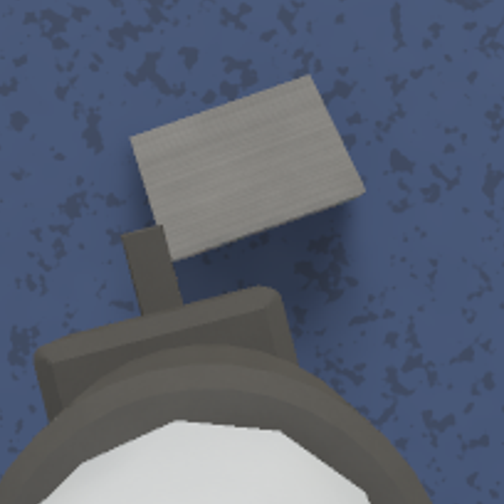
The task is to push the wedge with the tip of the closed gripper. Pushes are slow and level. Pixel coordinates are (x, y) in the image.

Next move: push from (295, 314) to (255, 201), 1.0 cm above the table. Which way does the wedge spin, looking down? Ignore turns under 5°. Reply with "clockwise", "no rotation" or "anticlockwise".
no rotation
